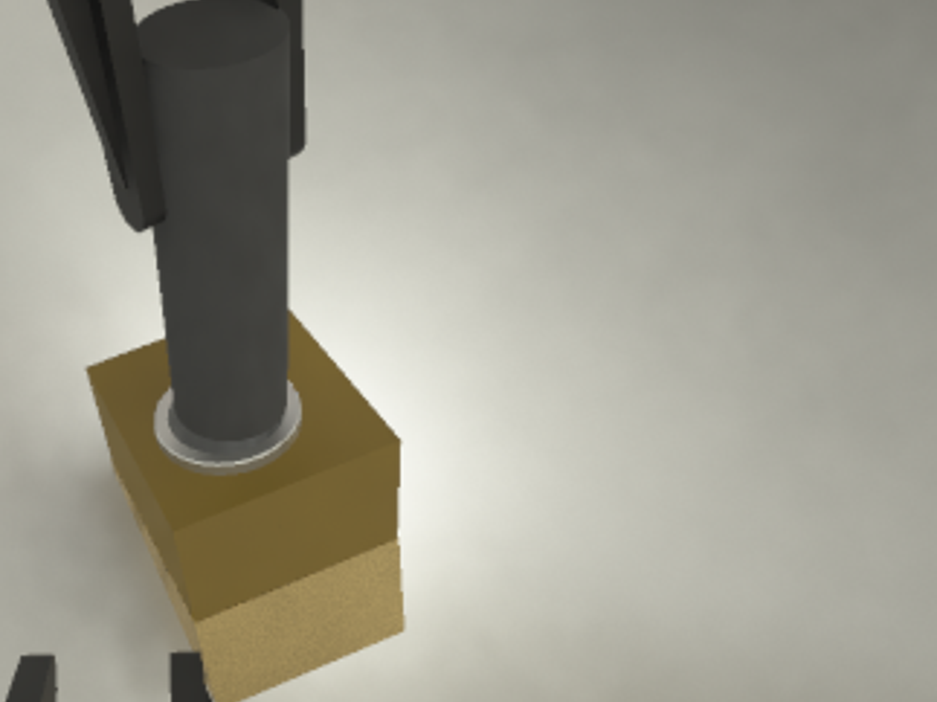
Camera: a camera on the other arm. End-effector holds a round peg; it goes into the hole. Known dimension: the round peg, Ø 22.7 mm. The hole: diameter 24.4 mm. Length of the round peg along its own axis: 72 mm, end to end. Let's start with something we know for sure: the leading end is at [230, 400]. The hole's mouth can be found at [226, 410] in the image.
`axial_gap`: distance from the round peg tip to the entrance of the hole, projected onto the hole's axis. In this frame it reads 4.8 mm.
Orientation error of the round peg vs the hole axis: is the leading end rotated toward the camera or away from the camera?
Away
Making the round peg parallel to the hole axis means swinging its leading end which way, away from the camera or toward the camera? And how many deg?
Toward, 2 deg
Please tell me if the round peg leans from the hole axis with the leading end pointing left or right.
Left
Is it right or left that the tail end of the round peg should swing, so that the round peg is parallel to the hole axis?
Left
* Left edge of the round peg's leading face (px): [174, 406]
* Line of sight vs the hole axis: 47 deg
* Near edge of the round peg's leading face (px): [236, 441]
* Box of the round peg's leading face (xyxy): [173, 362, 287, 441]
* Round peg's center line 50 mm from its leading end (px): [217, 173]
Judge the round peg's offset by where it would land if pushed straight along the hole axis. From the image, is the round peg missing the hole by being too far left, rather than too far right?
No
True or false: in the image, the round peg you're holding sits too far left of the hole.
False
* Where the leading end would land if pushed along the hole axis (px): [232, 417]
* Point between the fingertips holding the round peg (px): [213, 189]
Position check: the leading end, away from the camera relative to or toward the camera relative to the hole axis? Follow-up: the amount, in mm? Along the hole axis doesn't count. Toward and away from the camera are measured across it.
Toward, 2 mm
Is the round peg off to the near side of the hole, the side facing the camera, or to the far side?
near
